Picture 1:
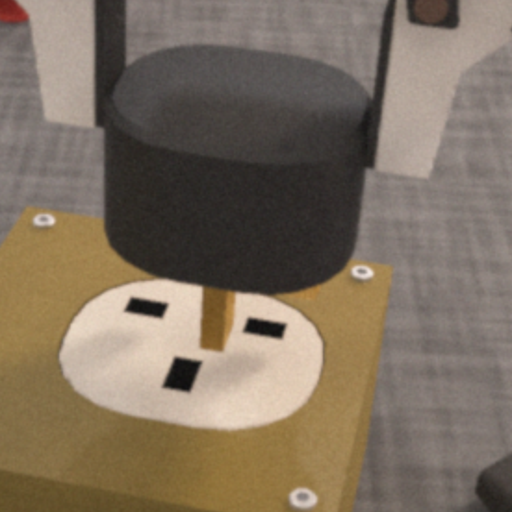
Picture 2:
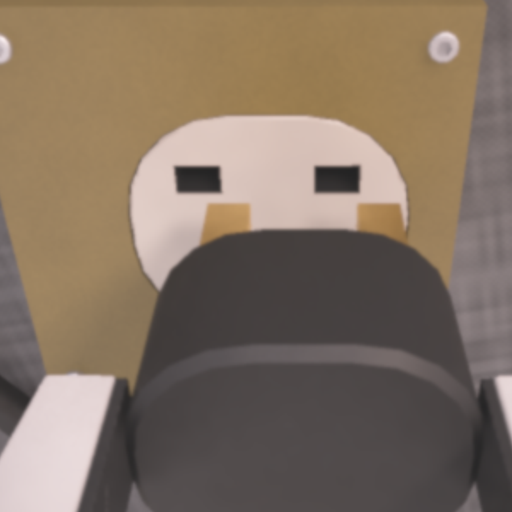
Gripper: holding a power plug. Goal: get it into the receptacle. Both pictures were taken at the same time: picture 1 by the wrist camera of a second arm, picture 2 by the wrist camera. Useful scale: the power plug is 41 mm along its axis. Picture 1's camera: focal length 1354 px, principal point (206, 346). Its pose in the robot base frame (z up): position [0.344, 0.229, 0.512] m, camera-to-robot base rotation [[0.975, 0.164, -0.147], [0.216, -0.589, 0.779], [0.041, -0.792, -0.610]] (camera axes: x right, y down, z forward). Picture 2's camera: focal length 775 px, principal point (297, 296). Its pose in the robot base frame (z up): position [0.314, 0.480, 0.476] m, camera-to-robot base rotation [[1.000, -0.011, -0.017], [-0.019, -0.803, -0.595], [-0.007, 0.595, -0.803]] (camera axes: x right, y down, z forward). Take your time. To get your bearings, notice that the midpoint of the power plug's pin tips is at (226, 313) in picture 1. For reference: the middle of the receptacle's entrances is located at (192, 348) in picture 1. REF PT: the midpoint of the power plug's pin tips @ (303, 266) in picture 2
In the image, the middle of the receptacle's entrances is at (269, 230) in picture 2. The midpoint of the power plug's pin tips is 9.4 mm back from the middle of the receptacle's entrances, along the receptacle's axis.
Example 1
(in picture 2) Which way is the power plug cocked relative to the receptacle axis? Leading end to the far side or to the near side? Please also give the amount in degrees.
0 degrees

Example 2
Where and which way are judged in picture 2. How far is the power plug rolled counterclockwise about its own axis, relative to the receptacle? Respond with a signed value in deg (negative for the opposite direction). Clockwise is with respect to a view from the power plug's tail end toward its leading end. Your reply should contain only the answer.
0

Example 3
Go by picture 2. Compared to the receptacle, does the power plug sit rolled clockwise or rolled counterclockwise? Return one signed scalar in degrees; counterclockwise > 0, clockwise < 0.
0

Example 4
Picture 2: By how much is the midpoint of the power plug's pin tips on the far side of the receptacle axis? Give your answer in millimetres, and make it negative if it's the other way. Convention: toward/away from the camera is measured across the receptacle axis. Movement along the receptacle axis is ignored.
0

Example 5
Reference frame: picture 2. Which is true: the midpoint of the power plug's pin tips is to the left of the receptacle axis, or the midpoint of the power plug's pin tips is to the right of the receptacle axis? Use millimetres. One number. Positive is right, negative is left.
6

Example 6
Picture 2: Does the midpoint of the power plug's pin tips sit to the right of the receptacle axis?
Yes
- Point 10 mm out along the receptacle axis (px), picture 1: (194, 302)
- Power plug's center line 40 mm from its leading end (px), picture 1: (240, 101)
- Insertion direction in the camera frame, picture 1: [-0.04, 0.79, 0.61]
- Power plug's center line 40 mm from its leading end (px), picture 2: (304, 462)
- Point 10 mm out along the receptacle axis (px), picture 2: (266, 264)
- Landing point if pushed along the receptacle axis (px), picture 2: (303, 234)
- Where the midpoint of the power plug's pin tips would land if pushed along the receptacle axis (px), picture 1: (223, 356)

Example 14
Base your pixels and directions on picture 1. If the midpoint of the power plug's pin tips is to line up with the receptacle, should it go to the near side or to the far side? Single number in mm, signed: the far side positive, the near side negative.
2
